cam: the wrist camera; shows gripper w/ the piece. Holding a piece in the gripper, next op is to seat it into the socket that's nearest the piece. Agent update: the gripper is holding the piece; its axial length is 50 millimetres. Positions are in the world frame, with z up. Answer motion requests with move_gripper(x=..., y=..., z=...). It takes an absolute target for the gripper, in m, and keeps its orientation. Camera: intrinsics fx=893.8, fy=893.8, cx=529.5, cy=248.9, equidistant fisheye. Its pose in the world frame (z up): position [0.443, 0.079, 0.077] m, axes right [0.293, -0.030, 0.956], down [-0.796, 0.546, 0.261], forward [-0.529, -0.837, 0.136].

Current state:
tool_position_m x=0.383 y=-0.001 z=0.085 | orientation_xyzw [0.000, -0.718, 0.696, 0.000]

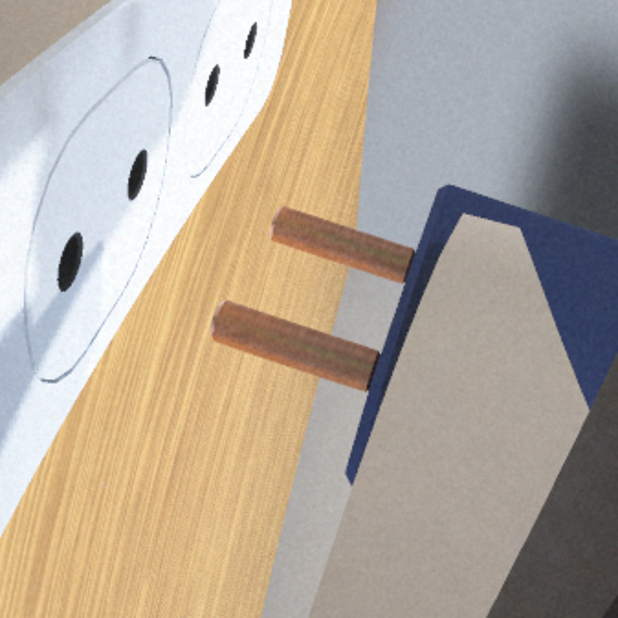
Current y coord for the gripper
-0.001 m

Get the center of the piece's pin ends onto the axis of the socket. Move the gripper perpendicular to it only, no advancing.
move_gripper(x=0.382, y=-0.004, z=0.085)
